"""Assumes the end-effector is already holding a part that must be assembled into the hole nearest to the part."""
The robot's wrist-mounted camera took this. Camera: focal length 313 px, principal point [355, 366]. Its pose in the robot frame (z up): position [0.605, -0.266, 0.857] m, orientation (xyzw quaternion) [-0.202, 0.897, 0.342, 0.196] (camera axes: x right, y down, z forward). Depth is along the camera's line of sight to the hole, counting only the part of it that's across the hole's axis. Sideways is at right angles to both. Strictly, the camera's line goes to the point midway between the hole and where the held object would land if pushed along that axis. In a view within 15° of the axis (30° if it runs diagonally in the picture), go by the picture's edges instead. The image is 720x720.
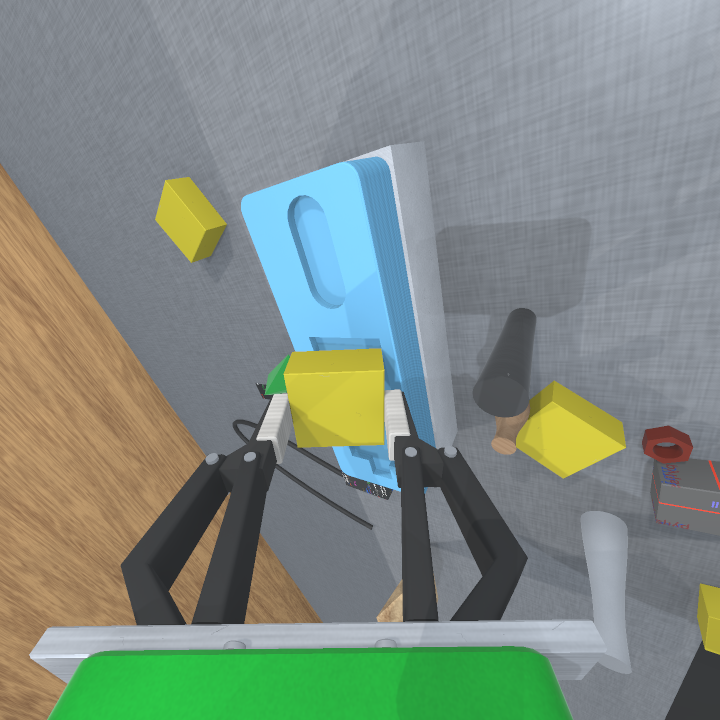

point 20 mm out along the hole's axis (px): [334, 393]
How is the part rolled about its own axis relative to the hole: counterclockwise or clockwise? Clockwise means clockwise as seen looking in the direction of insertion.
clockwise
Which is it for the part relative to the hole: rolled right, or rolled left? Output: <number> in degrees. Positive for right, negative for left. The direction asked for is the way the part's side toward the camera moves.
11.4
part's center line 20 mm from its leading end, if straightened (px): [320, 408]
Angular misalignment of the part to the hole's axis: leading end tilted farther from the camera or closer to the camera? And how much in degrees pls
farther, 22.7 degrees
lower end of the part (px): [339, 386]
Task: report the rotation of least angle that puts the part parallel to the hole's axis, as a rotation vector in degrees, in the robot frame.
[-15, 26, 0]
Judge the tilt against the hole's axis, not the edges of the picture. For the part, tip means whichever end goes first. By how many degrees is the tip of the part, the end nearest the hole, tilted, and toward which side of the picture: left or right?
19.8° to the left
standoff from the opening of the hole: 14 mm
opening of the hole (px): [352, 373]
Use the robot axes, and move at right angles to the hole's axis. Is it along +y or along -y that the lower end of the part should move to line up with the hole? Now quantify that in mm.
0 mm
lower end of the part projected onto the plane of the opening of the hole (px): [351, 373]
